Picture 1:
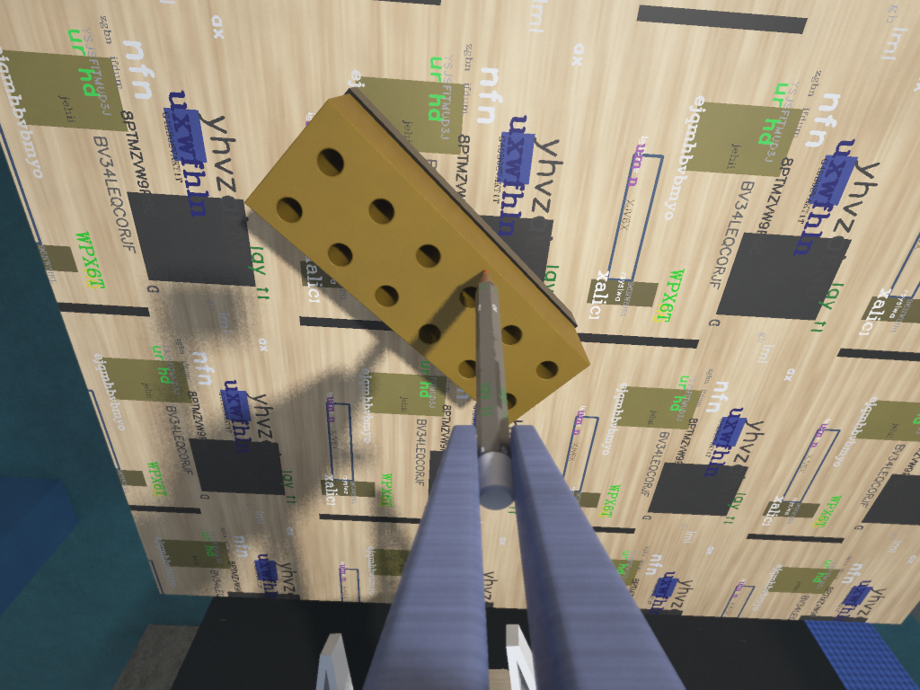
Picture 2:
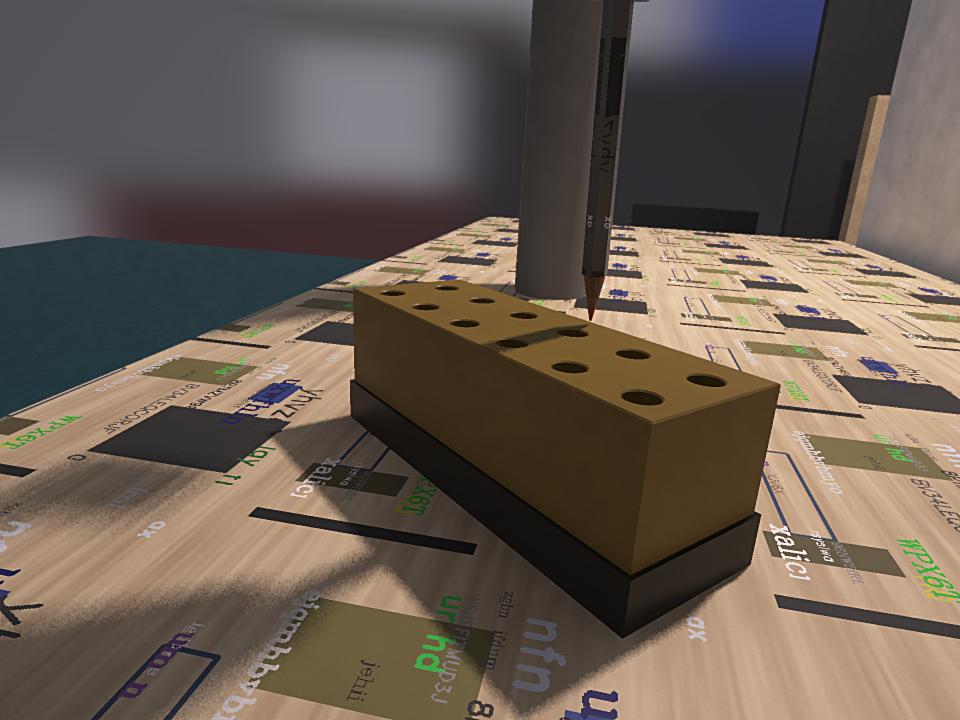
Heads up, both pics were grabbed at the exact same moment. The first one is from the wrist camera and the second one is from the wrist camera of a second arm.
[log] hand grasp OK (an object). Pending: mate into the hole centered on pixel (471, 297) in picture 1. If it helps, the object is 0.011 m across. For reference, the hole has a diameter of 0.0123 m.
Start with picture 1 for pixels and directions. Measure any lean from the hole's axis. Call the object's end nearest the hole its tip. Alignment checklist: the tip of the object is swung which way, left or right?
right
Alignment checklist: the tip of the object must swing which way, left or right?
left
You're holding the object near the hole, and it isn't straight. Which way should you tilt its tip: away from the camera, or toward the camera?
away
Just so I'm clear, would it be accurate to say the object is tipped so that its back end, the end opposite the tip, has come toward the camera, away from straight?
No
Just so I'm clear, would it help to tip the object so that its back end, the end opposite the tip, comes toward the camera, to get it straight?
Yes
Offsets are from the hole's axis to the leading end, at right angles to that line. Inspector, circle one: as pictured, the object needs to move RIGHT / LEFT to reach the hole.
Left
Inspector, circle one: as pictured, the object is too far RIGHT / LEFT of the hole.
Right
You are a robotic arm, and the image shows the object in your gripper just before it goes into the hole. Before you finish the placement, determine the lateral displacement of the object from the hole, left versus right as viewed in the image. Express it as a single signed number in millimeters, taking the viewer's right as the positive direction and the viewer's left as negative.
+8.7 mm
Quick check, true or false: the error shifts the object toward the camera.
True
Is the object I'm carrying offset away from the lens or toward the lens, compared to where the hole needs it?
It's offset toward the lens.
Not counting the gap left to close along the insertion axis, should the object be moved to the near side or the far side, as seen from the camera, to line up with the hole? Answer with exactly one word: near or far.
far
